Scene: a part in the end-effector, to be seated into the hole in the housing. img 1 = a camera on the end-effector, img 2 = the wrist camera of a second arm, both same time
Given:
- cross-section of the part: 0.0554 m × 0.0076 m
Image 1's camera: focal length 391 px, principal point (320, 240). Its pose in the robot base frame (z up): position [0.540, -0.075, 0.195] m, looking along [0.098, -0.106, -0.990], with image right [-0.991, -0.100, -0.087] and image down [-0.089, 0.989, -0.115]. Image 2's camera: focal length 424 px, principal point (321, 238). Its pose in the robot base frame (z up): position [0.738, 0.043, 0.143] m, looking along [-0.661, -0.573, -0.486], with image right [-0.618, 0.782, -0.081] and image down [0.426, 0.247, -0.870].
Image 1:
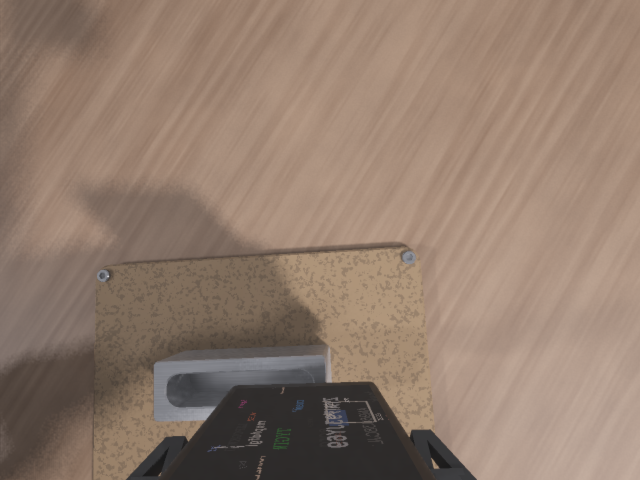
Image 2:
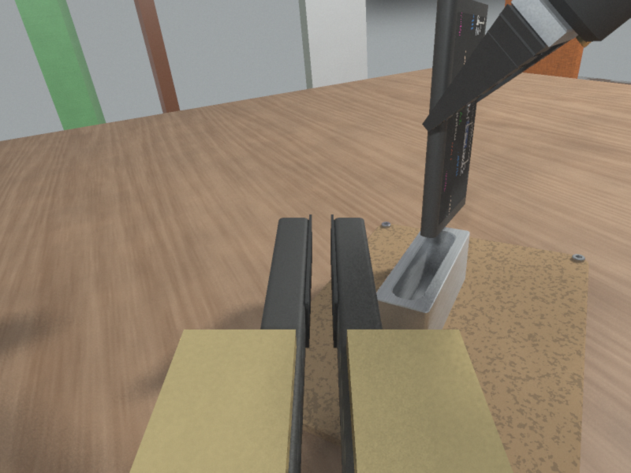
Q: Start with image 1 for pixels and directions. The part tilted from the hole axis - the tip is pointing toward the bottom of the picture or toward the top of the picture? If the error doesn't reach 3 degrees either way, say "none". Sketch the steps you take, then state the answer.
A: Tip at (303, 393)
50 mm back along its center line: (298, 448)
If it were straight, that would be at (277, 449)
The difference has a component of 0.8 px toward the top of the picture
At about 4.27 px/mm, that's 0.8 / 4.27 = 0.2 mm
Its rear end leans asin(0.2 / 50) = 0° that way
So: none
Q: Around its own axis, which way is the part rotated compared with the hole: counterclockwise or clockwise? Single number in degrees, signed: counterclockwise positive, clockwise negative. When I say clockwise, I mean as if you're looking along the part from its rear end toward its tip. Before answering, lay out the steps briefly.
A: Across its tip, its midline runs from (229, 396) to (376, 391)
Matched to the hole, that would run from (229, 398) to (376, 389)
So it's rolled about 2° clockwise
So: -2
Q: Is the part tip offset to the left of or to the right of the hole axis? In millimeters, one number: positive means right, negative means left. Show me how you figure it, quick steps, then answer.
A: Tip at (303, 393), hole at (238, 389)
Gap along the axis ≈ 9.4 mm
Pushed straight in, it lands at (306, 387)
Its miss has a component of 68.1 px right
Scale that way ≈ 2.46 px/mm
Offset = 68.1 / 2.46 = 27.7 mm
So: +27.7
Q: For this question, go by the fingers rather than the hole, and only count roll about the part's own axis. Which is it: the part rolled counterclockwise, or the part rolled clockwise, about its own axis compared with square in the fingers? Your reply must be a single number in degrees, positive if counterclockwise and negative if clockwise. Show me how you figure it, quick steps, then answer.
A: Across its tip, its midline runs from (229, 396) to (376, 391)
Square in the fingers, that would run from (229, 396) to (376, 391)
So it's rolled about 0°
So: 0
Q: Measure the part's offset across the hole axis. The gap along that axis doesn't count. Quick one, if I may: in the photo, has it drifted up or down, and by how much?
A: Up, 1.2 mm
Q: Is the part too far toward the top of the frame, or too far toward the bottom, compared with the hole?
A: Too far toward the top
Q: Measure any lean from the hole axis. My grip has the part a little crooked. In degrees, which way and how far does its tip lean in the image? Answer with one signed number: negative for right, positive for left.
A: 6°
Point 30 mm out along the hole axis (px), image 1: (211, 413)
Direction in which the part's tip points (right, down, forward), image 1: [-0.02, 0.12, 0.99]
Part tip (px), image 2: (444, 217)
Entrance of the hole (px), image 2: (426, 260)
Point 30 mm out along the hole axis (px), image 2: (429, 201)
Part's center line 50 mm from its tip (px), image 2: (454, 114)
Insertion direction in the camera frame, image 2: [0.08, 0.87, 0.49]
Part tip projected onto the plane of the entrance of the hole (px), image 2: (443, 234)
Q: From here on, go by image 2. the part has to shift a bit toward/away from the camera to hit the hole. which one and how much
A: toward, 26.7 mm
